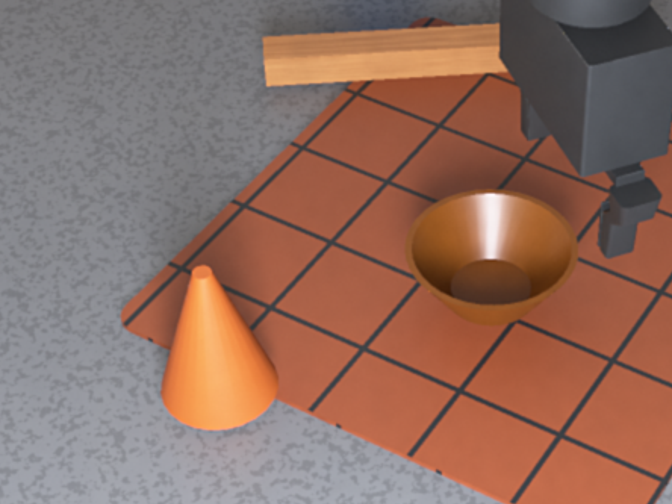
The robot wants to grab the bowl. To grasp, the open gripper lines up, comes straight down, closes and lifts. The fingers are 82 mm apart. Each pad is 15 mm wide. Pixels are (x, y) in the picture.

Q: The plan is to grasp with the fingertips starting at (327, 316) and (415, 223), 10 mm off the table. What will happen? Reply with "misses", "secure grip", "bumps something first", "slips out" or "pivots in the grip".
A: misses
